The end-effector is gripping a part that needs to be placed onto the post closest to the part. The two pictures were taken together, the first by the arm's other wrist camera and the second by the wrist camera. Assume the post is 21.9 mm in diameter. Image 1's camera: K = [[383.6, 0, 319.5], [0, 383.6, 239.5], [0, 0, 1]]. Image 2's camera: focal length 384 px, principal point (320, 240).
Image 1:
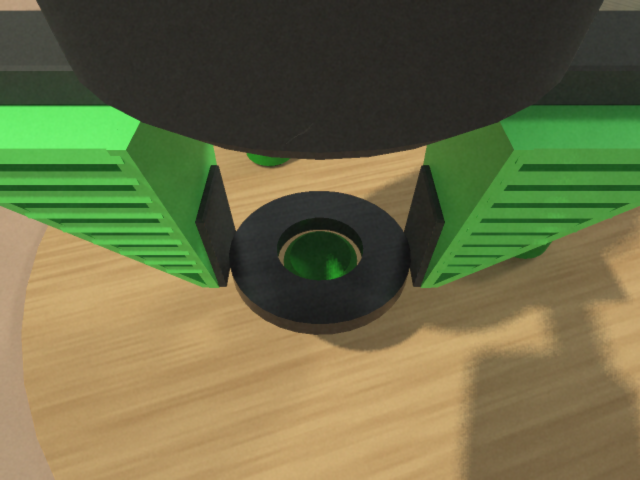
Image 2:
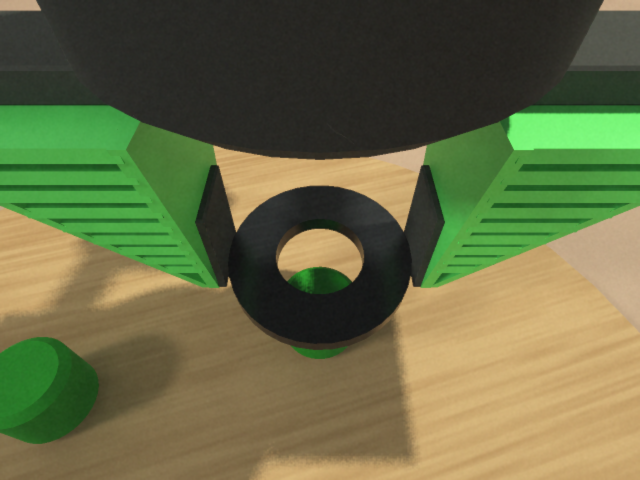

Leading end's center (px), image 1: (319, 258)
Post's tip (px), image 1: (320, 254)
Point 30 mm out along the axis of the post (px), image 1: (320, 177)
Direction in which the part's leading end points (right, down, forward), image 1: [0.00, 0.70, 0.71]
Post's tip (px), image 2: (319, 295)
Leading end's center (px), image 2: (320, 263)
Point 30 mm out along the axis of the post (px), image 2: (319, 221)
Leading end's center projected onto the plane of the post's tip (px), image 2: (320, 276)
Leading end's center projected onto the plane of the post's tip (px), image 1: (319, 272)
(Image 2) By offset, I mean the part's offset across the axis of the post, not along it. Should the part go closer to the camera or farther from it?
Closer
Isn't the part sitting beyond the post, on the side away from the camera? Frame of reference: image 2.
Yes
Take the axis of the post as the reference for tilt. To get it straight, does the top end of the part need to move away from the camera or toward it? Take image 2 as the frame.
Away
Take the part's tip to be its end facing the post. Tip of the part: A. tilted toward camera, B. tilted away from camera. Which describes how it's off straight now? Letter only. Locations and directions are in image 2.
B
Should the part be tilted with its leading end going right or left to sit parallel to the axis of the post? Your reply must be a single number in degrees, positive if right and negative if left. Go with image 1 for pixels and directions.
0
